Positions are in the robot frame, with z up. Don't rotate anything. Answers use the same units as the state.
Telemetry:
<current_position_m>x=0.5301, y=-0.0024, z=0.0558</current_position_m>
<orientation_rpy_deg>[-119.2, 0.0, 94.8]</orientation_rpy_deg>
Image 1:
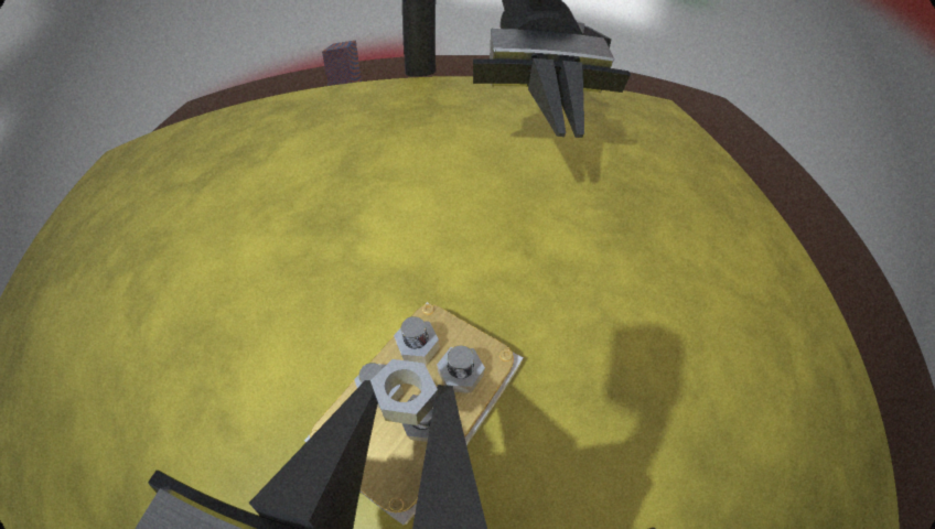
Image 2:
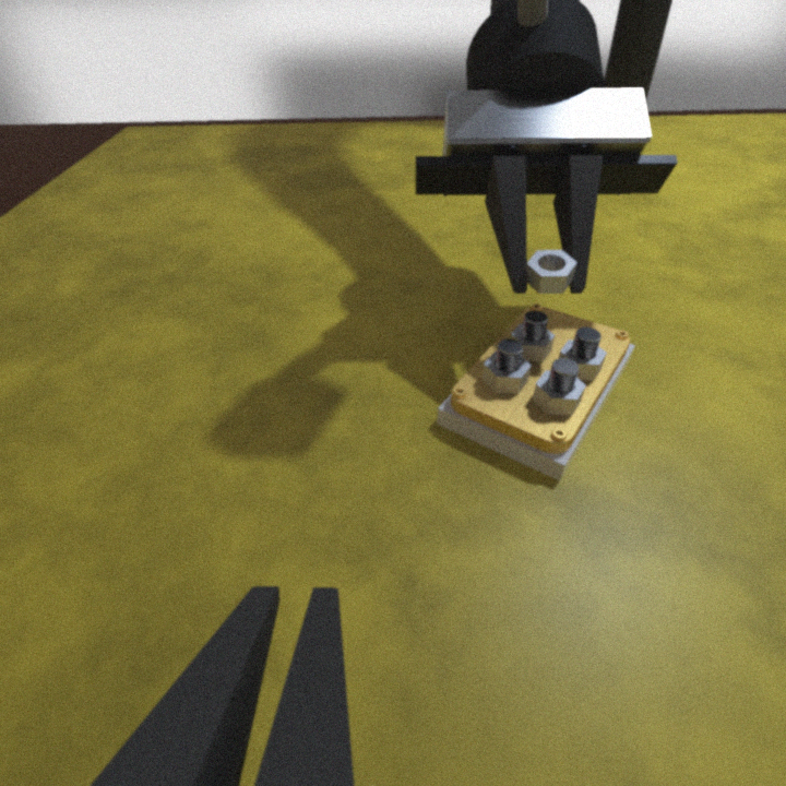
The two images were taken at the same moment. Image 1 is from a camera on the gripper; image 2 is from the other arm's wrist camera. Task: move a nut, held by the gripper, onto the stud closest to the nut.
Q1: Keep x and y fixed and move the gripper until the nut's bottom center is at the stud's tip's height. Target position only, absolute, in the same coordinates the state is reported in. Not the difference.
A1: x=0.5301, y=-0.0024, z=0.0366
